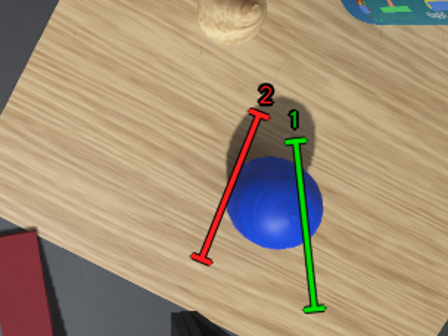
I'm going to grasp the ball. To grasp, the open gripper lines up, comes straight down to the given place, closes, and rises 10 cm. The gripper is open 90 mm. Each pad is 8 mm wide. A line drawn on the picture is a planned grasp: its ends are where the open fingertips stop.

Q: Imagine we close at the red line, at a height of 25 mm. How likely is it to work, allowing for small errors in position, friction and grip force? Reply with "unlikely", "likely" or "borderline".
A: unlikely
